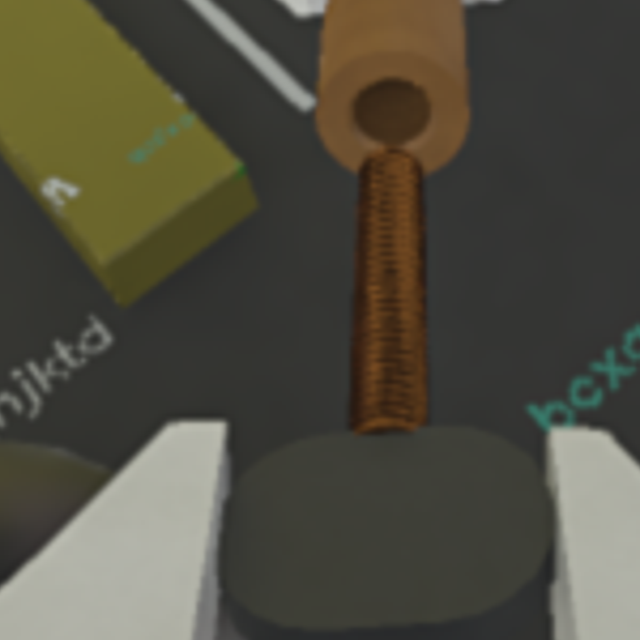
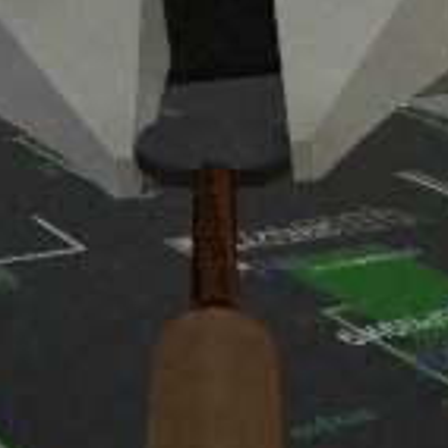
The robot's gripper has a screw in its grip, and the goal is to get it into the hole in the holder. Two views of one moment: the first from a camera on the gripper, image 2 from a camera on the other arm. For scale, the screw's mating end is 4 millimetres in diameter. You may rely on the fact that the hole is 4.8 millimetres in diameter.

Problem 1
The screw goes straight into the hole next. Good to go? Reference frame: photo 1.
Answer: Yes. It's lined up and straight, so slide it straight in.
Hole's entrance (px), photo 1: (392, 116)
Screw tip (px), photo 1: (391, 171)
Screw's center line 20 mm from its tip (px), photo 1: (388, 432)
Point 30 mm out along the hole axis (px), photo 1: (386, 507)
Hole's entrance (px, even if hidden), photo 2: (214, 359)
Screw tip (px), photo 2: (214, 315)
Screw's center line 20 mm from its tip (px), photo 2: (214, 185)
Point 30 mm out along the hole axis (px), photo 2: (214, 161)
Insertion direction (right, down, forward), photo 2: [0.00, 0.33, -0.95]
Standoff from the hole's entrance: 5 mm
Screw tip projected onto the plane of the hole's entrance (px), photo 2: (214, 359)
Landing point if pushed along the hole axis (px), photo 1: (392, 116)
